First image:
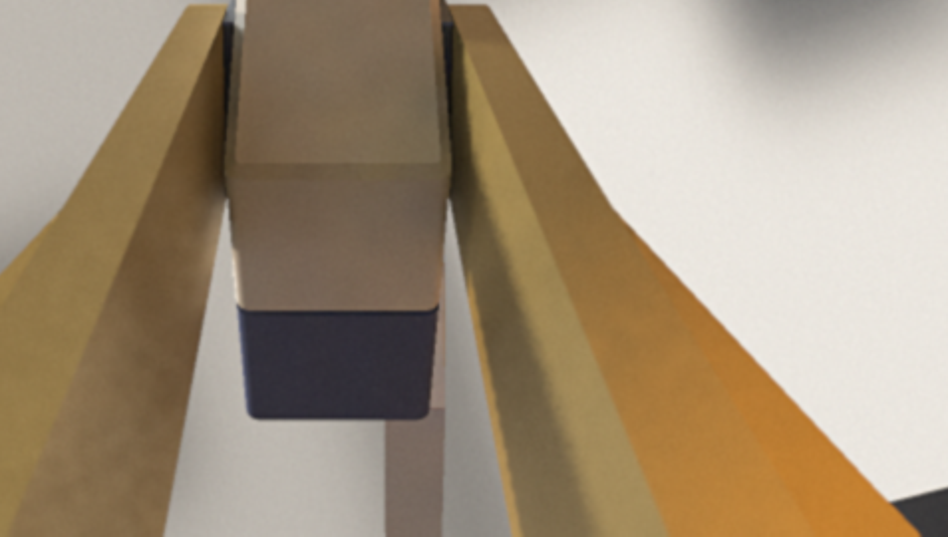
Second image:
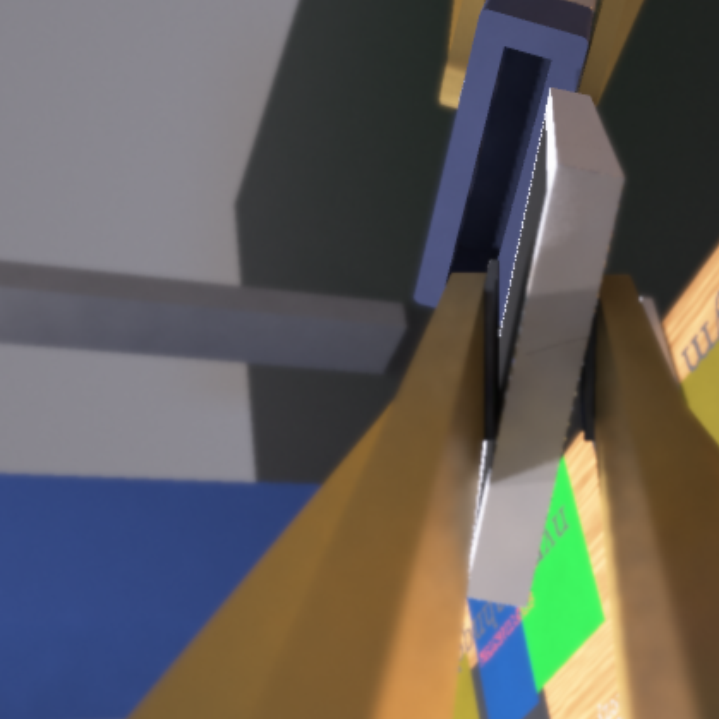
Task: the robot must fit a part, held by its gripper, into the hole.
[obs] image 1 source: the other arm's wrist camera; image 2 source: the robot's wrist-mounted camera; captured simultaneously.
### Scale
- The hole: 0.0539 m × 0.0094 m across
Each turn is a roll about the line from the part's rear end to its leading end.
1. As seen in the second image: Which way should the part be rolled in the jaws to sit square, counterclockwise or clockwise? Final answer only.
Counterclockwise
